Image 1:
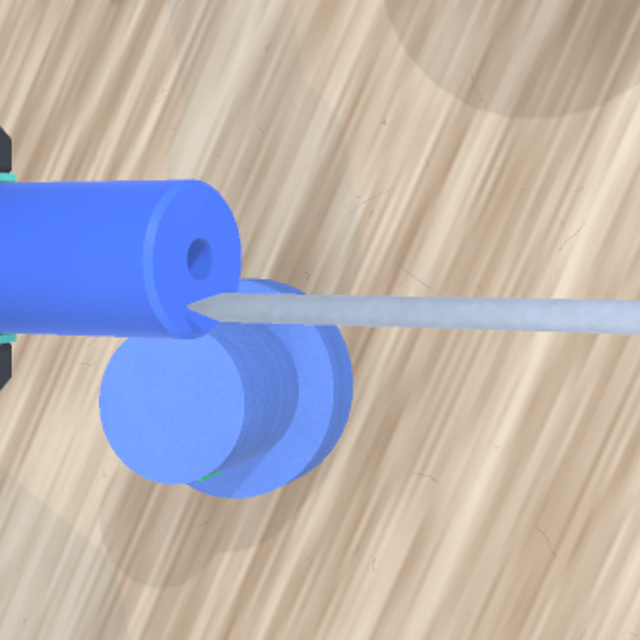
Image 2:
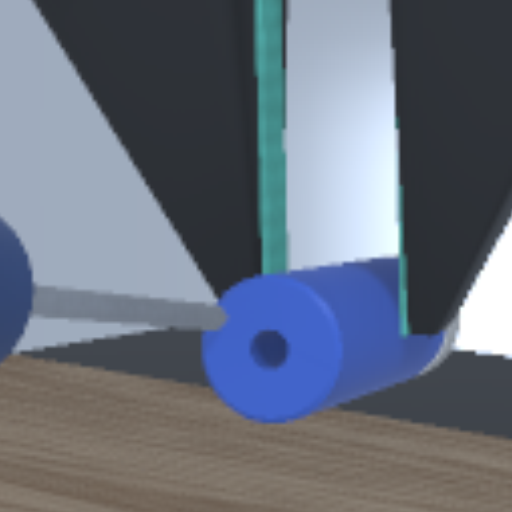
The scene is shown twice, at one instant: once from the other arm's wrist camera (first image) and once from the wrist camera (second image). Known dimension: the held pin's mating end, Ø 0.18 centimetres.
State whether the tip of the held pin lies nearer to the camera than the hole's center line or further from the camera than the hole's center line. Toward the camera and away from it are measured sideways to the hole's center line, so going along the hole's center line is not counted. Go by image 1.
nearer
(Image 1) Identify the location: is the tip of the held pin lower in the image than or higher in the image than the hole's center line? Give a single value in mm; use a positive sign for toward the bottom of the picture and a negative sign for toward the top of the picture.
3.1
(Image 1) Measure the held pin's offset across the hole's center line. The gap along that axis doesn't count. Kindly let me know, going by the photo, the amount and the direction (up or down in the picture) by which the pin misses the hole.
Down, 3.1 mm
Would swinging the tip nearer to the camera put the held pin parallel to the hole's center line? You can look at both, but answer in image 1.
yes
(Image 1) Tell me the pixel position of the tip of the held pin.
(188, 306)
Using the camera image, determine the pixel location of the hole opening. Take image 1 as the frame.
(200, 259)
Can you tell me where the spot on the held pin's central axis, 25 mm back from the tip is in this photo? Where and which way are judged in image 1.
(554, 315)
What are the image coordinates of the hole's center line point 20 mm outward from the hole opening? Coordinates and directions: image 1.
(487, 261)
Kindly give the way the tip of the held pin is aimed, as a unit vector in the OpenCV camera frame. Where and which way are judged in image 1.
[-0.93, 0.01, 0.38]
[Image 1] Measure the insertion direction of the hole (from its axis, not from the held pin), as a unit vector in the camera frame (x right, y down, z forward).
[-0.96, 0.00, 0.28]
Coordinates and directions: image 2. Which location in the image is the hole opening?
(269, 349)
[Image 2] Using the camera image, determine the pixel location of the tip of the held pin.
(226, 318)
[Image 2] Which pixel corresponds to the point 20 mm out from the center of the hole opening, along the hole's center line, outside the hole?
(158, 377)
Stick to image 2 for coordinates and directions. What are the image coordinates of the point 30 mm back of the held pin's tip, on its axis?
(42, 301)
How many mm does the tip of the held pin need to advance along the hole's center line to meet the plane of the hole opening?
0.6 mm
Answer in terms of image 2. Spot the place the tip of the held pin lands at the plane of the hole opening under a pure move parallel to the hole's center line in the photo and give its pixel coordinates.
(230, 317)
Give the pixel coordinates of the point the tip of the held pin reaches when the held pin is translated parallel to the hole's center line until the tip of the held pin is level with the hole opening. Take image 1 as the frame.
(179, 306)
